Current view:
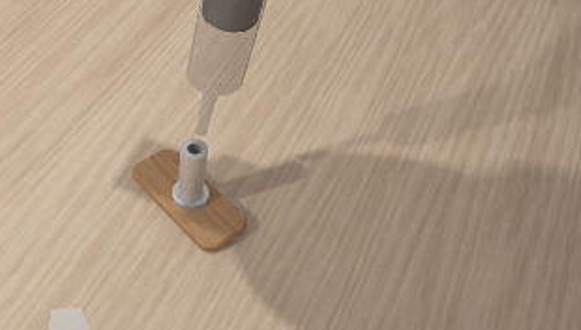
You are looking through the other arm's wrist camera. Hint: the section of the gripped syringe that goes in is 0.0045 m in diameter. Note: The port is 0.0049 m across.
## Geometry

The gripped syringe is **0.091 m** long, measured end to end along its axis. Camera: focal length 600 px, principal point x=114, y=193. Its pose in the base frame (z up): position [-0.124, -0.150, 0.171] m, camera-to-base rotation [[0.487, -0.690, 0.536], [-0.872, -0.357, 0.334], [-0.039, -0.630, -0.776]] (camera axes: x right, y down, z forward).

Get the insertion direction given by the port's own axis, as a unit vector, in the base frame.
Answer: [0.00, 0.00, -1.00]
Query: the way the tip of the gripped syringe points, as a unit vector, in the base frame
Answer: [-0.02, 0.10, -1.00]
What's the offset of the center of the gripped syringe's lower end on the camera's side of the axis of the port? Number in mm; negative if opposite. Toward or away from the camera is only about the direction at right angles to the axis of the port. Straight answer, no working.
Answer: -6.4
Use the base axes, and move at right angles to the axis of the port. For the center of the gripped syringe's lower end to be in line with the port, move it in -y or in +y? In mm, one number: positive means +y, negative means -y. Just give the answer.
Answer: -0.7
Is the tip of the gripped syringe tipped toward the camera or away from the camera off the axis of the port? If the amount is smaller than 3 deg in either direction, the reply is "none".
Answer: none
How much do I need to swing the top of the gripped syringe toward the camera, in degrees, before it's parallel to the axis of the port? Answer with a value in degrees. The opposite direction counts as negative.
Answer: -1
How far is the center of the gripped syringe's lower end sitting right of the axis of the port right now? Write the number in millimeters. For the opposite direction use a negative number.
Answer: 1.6
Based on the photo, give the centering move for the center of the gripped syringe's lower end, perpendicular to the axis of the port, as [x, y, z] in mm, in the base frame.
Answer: [-6.6, -0.7, 0.0]
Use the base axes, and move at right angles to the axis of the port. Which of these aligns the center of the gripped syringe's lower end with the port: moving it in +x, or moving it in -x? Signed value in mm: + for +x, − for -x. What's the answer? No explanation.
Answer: -6.6
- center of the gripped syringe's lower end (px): x=200, y=132
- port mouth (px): x=194, y=148
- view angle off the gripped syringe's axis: 44 deg
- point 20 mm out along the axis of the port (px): x=198, y=102
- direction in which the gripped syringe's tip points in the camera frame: [-0.05, 0.60, 0.79]
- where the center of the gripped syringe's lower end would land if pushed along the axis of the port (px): x=200, y=135
